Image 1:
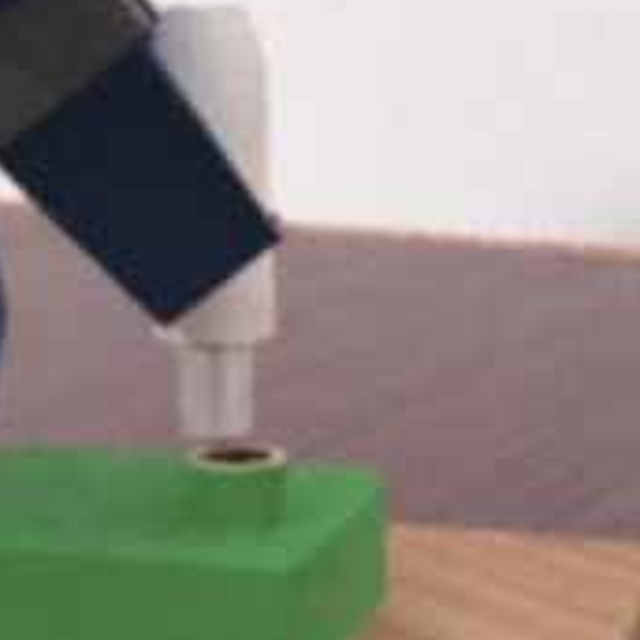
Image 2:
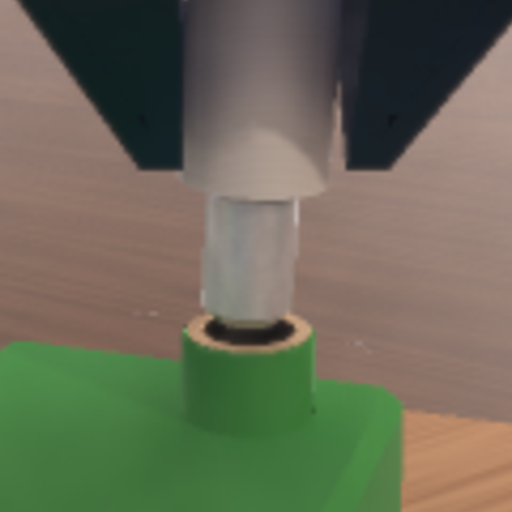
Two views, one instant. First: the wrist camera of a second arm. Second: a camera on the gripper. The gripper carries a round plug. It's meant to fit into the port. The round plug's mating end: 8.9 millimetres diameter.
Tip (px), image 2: (245, 317)
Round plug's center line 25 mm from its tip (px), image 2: (260, 65)
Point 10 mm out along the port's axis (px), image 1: (235, 379)
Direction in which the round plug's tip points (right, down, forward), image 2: [-0.05, 0.98, 0.21]
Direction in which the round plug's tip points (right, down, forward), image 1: [-0.01, 0.96, 0.26]

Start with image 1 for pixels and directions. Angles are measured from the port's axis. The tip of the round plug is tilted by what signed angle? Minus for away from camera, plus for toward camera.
-3°

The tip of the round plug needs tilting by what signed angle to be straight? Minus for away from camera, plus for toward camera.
+3°
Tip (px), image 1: (217, 439)
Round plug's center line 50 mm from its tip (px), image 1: (206, 40)
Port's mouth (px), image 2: (248, 329)
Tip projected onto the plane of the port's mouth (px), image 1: (217, 455)

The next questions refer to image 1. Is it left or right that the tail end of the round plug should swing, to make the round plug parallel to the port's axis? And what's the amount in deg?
Right, 1 degree
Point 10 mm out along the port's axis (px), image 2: (249, 233)
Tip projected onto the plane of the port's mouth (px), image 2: (245, 338)
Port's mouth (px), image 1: (236, 456)
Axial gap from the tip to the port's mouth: 0.002 m
